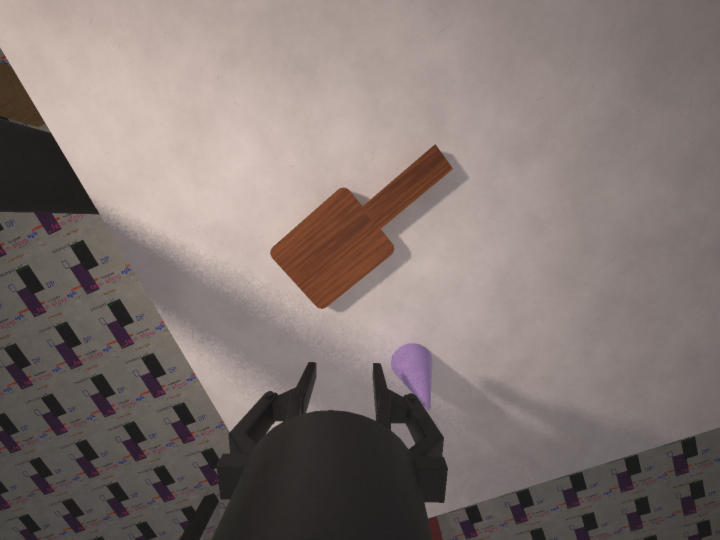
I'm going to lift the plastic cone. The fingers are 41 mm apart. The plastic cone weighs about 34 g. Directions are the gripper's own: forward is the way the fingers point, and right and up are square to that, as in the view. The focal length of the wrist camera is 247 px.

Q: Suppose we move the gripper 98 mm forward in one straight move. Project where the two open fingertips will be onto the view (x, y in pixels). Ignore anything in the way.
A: (331, 318) and (368, 318)

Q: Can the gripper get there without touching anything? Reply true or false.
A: false

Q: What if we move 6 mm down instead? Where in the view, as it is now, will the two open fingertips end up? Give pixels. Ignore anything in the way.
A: (316, 377) and (372, 378)

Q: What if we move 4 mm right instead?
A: (322, 369) and (378, 370)

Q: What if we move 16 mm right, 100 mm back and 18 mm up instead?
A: (309, 507) and (438, 508)

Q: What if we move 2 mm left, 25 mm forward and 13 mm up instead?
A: (319, 337) and (369, 338)

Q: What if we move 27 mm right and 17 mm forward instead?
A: (354, 357) and (405, 358)

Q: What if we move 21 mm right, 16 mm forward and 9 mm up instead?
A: (345, 348) and (398, 349)

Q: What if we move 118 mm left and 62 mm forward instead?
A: (205, 330) and (247, 331)

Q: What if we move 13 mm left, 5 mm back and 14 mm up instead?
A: (295, 355) and (354, 356)
